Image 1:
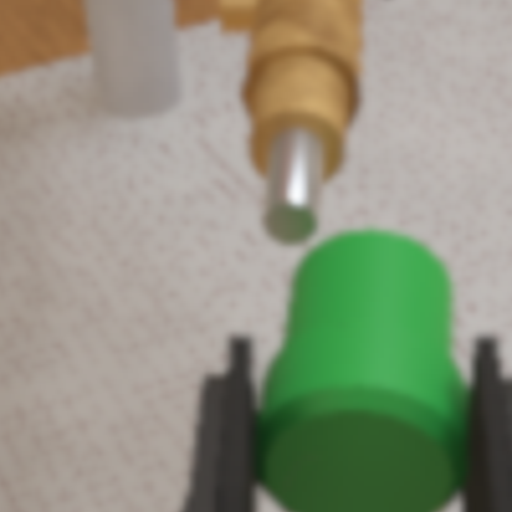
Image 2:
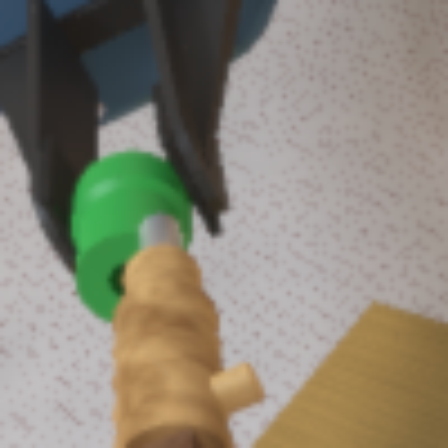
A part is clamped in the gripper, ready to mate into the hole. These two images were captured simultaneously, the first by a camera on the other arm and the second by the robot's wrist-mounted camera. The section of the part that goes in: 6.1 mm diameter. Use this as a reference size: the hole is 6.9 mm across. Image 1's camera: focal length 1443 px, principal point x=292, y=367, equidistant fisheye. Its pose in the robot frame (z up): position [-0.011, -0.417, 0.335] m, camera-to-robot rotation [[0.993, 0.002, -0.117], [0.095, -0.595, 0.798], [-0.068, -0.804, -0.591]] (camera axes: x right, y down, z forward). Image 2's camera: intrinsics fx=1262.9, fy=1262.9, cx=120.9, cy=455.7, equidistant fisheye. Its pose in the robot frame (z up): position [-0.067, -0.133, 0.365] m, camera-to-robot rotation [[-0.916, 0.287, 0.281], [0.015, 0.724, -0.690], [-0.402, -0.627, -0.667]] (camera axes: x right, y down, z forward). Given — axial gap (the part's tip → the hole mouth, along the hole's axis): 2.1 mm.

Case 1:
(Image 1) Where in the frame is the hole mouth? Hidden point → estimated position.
x=372, y=294
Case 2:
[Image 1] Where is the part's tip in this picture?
x=290, y=223
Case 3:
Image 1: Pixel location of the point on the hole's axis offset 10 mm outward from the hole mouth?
x=376, y=237
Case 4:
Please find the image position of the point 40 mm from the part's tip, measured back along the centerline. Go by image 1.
x=306, y=36
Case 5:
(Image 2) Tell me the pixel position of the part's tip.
x=159, y=230
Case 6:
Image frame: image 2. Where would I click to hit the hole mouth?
x=130, y=281
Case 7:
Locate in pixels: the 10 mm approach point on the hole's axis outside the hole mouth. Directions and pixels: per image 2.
x=129, y=317
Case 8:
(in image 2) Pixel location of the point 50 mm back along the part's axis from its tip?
x=173, y=439
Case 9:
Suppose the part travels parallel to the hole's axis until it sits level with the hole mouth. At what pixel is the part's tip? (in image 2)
x=159, y=223
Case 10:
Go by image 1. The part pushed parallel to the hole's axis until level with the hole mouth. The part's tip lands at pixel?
x=288, y=235
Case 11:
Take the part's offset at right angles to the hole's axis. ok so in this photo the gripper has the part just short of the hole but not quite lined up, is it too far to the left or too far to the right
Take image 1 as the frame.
too far to the left
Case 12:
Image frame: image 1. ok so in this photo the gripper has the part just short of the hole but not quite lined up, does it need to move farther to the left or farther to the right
farther to the right
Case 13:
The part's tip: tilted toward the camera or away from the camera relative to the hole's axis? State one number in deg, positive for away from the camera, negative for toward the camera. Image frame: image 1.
0
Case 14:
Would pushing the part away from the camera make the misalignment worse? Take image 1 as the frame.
No
